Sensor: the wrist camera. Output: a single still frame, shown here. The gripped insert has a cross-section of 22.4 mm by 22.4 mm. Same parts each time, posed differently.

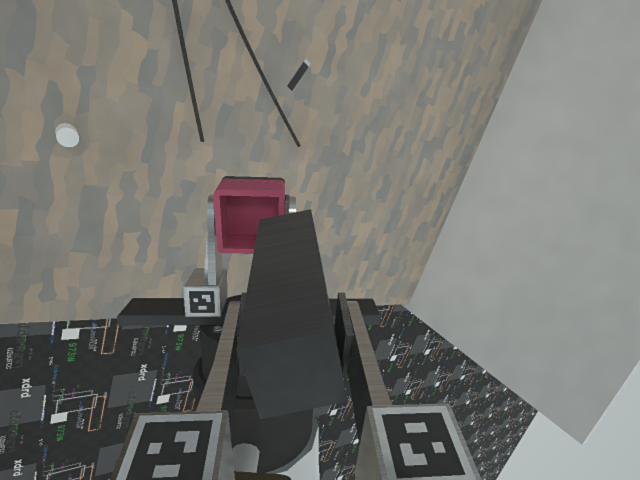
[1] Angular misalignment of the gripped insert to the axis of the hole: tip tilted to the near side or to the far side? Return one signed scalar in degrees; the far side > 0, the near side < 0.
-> +1

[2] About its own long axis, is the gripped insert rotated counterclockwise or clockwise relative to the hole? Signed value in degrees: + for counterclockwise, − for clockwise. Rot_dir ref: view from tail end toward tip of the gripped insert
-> +13

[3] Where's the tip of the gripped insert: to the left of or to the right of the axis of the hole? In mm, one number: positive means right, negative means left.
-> +18.5

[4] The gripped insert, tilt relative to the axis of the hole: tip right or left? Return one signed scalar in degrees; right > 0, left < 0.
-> 0

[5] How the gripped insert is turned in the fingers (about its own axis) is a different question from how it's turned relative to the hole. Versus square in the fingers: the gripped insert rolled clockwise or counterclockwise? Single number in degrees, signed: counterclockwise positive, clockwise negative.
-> +13

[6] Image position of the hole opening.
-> x=250, y=223

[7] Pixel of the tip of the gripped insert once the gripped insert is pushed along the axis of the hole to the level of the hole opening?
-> x=290, y=230

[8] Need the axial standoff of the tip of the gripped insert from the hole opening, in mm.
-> 8.6 mm

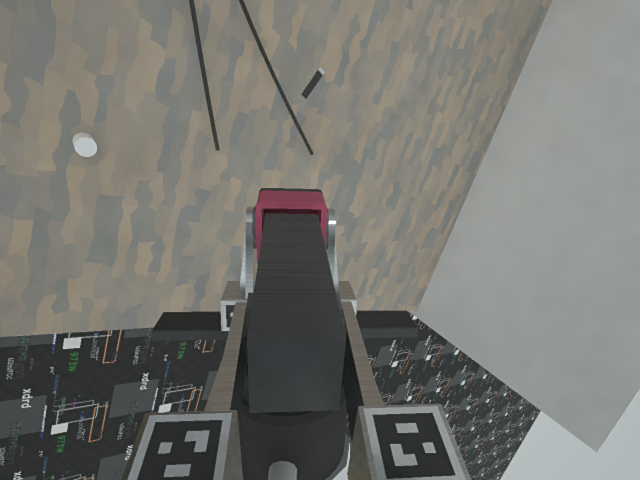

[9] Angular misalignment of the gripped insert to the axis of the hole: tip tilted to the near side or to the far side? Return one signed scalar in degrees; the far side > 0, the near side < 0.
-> 0

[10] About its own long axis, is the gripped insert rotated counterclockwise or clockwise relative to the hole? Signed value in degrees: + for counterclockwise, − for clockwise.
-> 0

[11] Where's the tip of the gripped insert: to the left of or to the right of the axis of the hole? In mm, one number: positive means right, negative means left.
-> 0.0

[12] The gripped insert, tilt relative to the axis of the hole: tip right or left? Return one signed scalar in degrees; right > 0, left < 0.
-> 0

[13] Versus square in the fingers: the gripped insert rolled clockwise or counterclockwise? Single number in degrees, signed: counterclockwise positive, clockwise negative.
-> 0

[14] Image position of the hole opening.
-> x=291, y=236

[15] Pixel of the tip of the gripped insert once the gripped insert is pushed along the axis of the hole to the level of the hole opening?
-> x=291, y=236

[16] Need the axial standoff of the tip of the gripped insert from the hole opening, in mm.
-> 1.9 mm

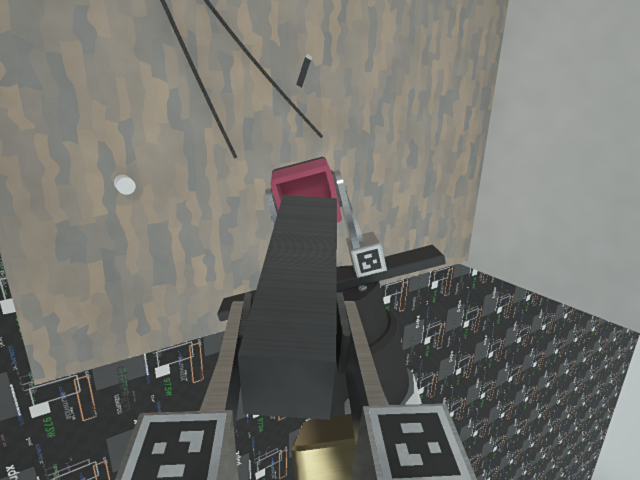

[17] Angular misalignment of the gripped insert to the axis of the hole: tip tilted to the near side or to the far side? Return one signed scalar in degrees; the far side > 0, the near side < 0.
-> -8

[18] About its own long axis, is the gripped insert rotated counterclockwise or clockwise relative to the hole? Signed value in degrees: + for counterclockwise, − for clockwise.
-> -17

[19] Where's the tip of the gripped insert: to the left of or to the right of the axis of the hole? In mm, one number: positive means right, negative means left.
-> -0.6

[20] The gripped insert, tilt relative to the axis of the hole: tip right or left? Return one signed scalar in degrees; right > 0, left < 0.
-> +8

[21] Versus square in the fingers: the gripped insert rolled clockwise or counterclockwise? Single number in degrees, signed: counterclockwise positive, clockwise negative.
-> +1

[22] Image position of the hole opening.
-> x=307, y=201

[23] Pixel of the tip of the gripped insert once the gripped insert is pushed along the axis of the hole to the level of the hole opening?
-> x=305, y=197

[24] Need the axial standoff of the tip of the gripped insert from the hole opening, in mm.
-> 32.2 mm

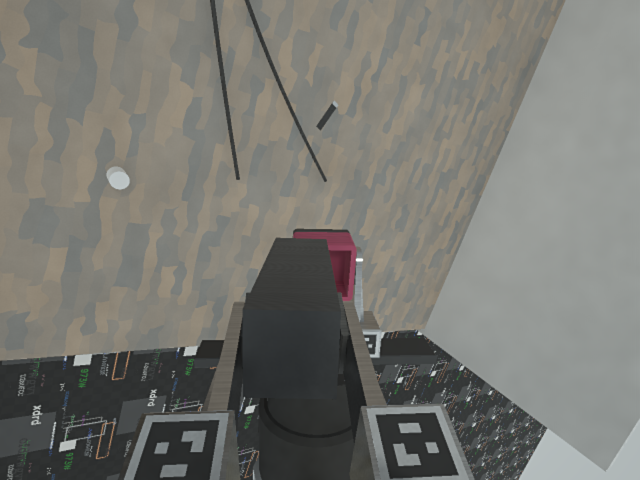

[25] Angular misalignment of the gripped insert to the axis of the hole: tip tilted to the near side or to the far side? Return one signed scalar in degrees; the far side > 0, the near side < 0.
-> +10

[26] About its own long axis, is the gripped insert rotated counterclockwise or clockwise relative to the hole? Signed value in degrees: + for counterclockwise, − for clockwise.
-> 0

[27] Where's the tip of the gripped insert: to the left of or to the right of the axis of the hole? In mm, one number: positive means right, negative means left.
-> -10.1

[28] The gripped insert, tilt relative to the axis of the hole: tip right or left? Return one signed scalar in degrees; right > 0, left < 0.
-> +2

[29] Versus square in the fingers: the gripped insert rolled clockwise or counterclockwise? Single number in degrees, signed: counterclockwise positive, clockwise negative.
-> 0

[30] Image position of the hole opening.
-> x=323, y=274

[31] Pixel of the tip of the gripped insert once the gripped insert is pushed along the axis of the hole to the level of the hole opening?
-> x=299, y=252

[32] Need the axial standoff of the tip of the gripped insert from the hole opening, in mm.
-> 12.2 mm

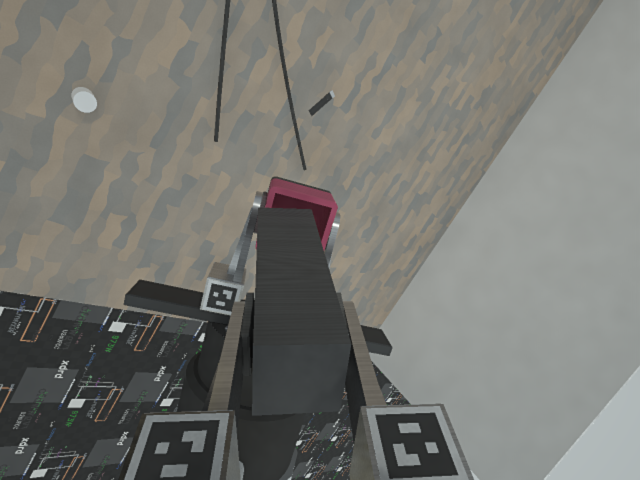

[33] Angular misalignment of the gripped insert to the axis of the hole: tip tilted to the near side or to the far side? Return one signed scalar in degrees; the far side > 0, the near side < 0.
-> -6

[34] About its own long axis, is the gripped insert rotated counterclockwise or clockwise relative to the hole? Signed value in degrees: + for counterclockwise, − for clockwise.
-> +12

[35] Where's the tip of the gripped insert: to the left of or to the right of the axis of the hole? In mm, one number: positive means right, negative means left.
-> -5.6

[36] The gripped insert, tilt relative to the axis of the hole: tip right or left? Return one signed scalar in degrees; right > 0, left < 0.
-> -2

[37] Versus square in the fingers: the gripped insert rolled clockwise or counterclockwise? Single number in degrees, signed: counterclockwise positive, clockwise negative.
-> -2

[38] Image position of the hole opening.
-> x=296, y=227

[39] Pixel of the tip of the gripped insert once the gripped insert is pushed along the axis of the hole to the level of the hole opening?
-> x=283, y=229

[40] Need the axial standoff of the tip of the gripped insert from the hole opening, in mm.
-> 3.7 mm

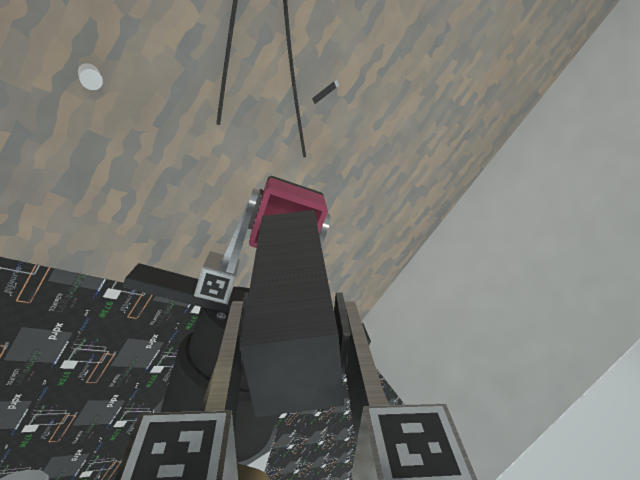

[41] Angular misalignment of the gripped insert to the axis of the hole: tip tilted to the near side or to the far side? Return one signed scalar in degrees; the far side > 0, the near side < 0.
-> 0

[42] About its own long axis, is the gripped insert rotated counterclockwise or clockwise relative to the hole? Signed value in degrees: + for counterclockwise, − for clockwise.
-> +26

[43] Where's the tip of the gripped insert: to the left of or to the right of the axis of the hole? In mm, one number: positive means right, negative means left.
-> +1.4

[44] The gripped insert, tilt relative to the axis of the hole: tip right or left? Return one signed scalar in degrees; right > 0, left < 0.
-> 0

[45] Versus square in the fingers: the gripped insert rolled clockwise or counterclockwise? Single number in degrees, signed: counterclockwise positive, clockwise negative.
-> +8

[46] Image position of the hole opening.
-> x=288, y=227

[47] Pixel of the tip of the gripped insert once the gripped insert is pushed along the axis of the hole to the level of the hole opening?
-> x=291, y=224

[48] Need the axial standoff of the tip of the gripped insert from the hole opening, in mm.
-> 15.1 mm

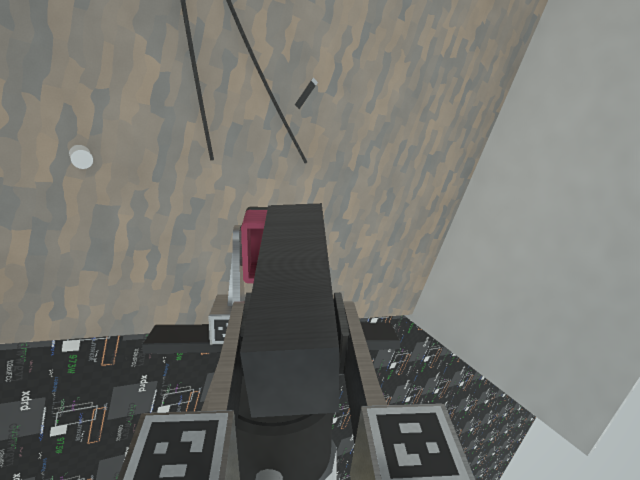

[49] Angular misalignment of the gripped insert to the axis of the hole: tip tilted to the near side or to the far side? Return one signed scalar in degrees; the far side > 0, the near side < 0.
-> -5

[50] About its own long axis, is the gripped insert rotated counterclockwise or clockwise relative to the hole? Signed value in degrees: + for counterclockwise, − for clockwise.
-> +5

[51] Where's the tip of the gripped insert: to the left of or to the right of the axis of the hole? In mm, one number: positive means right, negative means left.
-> +9.3

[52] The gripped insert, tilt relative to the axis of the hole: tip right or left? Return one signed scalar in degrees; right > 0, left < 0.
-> +2

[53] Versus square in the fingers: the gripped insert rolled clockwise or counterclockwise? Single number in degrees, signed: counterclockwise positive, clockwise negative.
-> +5

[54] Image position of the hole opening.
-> x=275, y=254

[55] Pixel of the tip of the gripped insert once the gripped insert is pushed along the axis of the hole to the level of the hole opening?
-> x=296, y=223

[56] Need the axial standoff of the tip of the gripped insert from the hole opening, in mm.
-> 6.1 mm

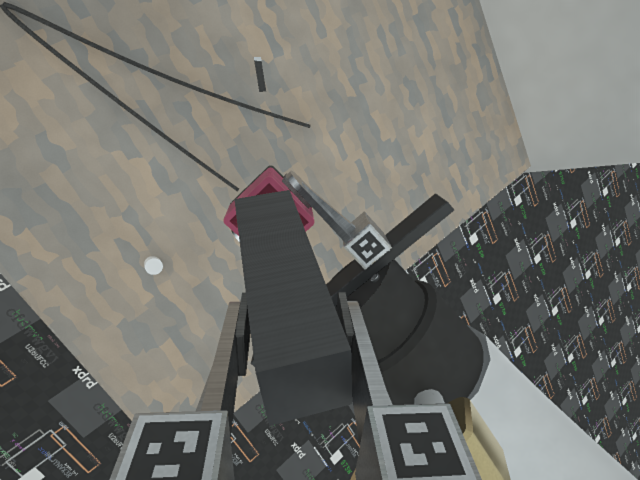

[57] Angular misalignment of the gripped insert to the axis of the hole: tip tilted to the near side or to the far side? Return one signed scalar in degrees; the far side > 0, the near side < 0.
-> -9

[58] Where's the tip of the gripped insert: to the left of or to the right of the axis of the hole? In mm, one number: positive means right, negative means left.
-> -1.6

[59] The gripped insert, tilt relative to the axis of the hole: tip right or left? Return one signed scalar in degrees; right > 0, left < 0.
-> -11

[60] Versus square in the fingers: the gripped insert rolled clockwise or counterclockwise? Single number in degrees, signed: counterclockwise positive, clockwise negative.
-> +7

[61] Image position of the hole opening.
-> x=269, y=221

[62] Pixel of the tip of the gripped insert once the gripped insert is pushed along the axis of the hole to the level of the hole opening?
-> x=267, y=208

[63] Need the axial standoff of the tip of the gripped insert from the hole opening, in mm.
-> 12.1 mm
